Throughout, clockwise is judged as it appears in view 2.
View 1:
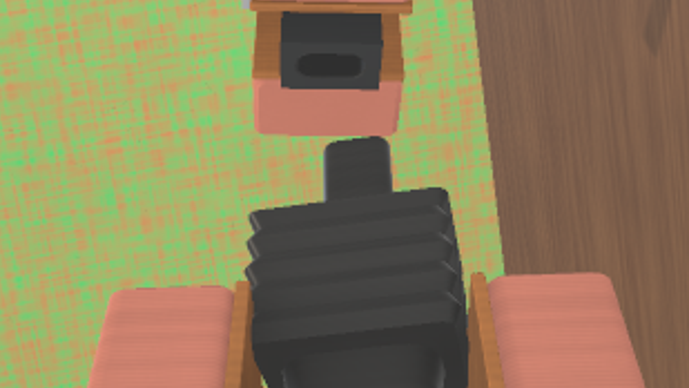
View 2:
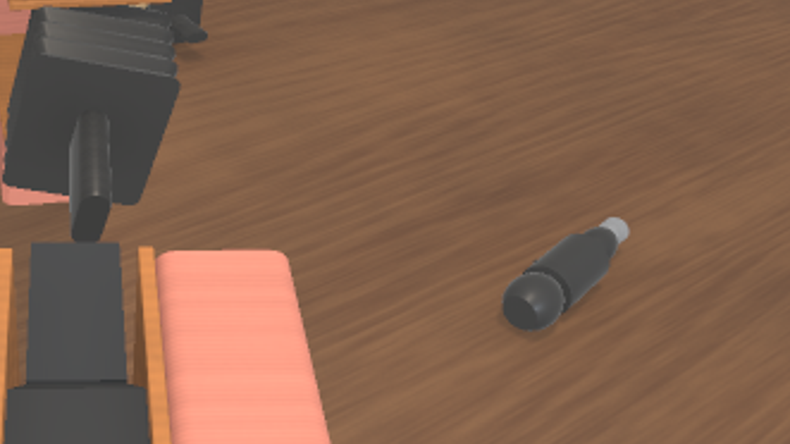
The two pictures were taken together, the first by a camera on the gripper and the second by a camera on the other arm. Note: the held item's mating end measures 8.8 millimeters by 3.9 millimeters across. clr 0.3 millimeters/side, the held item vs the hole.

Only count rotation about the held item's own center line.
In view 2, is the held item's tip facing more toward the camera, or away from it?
Toward
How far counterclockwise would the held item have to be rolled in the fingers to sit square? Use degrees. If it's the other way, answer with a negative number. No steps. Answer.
9
